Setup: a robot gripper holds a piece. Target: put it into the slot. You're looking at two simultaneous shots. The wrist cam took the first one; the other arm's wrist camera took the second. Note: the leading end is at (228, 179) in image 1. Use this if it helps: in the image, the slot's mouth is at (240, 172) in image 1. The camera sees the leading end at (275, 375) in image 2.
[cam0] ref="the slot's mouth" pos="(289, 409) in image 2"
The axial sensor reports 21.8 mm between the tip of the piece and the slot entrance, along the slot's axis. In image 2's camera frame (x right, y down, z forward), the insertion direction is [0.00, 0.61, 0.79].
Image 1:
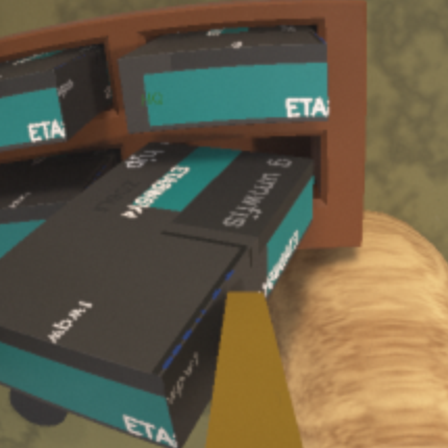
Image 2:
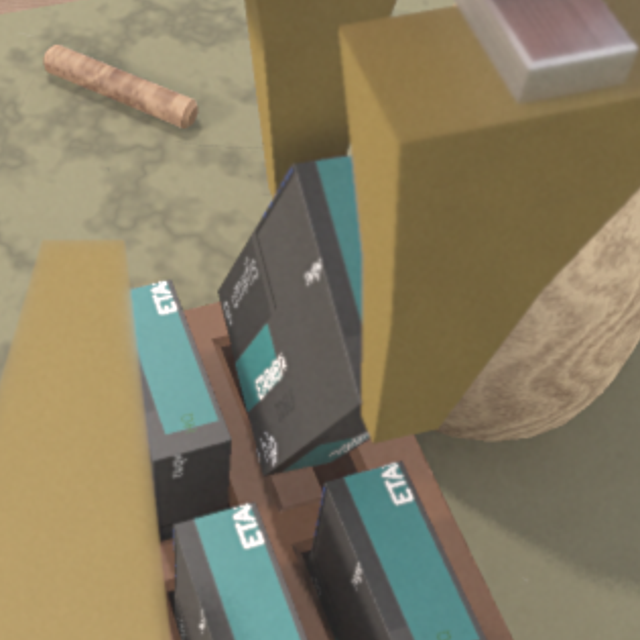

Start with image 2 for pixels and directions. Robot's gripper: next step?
Swing the piece's tail end 12° left and 17° to the far side, pivoting on its leading end. Twist it 2° counterclockwise, as seen from its tail end. Shift the piece 4.7 mm right and 4.4 mm to the far side. Then push it straight in.
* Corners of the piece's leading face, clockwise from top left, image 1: (150, 141), (313, 158), (312, 222), (157, 199)
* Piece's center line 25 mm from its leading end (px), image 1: (186, 224)
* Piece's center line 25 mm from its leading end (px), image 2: (301, 347)
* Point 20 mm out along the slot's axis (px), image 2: (295, 366)
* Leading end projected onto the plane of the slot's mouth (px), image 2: (269, 421)
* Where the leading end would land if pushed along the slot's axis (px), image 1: (233, 154)

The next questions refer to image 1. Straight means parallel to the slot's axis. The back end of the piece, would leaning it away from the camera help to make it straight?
No

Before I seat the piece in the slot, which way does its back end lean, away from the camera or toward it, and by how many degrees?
Away from the camera, by 8 degrees.
